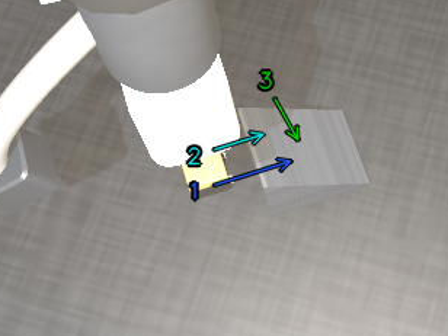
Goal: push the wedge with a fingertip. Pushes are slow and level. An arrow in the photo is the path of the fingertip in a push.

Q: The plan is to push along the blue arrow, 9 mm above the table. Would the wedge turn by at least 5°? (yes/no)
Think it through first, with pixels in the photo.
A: The push goes from (214, 185) to (290, 161).
In the photo, it goes mostly right.
The center of mass is at (291, 157). Projected to the push's height, it's at (292, 161).
The push's line passes through the center of mass.
Pushing right, through the center of mass, slides it with almost no turn.
Answer: no
